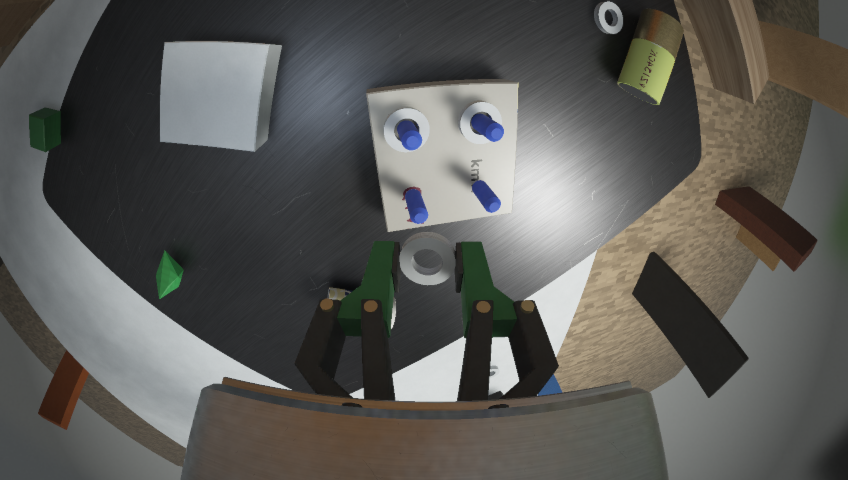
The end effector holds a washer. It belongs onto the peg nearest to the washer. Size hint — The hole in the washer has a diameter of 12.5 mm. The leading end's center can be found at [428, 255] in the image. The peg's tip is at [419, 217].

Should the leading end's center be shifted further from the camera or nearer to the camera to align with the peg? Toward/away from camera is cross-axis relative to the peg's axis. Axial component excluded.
nearer
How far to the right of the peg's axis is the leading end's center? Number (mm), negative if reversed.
-1.4
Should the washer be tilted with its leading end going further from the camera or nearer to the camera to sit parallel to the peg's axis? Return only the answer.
nearer
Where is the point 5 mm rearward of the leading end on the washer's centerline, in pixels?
[427, 262]
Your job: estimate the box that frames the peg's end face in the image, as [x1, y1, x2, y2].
[414, 213, 425, 222]
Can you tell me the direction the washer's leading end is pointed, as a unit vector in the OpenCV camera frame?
[0.09, -0.48, 0.87]
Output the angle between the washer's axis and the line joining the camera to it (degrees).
32
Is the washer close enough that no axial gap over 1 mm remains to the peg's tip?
no
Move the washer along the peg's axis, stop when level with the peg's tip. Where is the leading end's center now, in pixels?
[417, 220]
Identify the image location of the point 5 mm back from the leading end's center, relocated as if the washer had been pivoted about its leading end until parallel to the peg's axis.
[430, 263]
